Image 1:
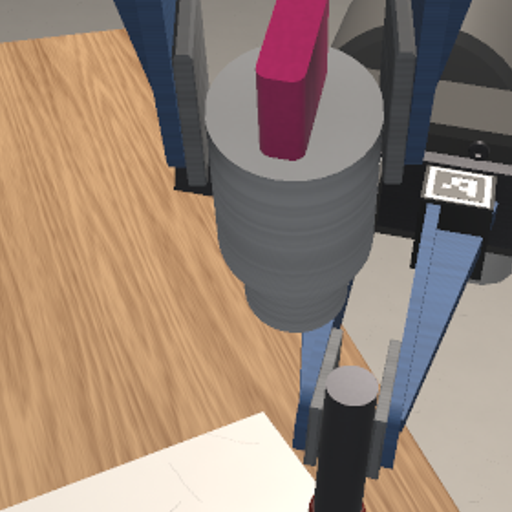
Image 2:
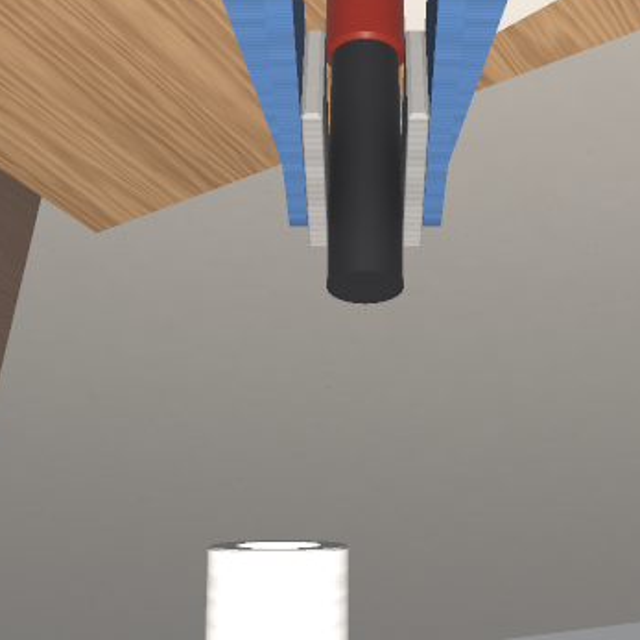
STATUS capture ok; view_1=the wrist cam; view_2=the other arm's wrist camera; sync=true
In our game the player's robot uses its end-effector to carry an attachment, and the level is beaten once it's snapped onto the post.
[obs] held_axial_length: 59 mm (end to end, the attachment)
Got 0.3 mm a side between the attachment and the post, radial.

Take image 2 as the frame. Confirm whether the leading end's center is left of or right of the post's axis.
left
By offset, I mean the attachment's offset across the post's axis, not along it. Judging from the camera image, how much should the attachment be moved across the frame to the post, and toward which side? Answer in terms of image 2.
9.5 mm toward the right
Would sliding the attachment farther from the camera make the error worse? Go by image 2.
Yes
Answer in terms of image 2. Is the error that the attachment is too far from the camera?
Yes
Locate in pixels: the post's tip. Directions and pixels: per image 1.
[352, 385]
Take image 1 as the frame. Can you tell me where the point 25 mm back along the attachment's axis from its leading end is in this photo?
[295, 195]
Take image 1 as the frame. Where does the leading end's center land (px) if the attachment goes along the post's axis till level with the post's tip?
[286, 410]
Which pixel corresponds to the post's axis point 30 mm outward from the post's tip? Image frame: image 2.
[365, 544]
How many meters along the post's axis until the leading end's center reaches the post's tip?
0.0282 m
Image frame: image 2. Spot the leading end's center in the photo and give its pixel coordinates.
[278, 545]
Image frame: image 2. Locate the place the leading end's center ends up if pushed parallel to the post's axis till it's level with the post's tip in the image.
[287, 315]
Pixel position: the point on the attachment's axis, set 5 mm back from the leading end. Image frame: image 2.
[277, 591]
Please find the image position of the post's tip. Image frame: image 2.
[365, 287]
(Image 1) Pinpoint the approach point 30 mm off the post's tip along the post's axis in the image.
[367, 255]
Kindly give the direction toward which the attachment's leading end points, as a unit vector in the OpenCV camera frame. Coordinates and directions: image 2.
[0.00, -0.97, 0.24]
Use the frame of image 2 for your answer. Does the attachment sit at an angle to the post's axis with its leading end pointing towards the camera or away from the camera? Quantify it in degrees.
17° towards
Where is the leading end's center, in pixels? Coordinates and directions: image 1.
[296, 287]
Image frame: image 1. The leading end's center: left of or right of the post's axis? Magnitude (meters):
0.0107 m left
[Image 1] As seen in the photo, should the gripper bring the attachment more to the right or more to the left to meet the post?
It should bring it more to the right.
